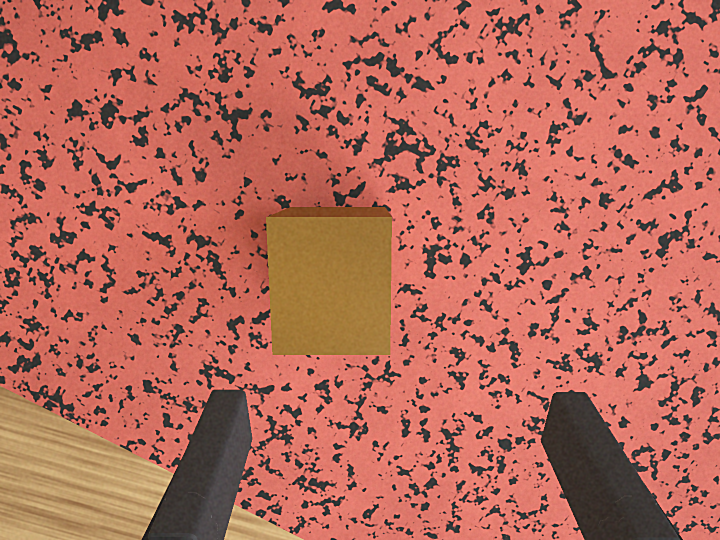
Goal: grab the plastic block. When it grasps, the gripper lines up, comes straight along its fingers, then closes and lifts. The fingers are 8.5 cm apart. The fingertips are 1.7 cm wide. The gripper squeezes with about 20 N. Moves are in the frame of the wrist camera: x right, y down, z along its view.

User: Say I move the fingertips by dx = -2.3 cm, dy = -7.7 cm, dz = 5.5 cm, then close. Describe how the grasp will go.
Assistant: It's held firmly, and lifts cleanly.

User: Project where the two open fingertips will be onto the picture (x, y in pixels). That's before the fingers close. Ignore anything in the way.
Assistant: [225, 185] and [432, 186]

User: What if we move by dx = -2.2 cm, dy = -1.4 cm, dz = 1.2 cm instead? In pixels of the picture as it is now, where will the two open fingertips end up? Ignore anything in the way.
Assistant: [188, 357] and [458, 359]

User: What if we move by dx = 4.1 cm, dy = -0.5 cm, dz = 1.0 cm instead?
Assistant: [389, 388] and [663, 390]

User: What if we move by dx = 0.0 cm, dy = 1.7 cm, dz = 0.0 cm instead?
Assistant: [249, 473] and [545, 475]

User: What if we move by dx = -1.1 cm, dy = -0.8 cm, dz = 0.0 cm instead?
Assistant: [211, 387] and [507, 389]

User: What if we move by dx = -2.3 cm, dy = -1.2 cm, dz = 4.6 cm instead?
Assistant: [219, 345] and [436, 346]

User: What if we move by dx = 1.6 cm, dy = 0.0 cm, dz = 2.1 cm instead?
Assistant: [314, 395] and [569, 397]

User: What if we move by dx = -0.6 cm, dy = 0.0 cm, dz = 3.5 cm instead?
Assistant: [257, 384] and [489, 385]

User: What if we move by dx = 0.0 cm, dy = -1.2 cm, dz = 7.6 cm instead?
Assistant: [290, 335] and [476, 336]
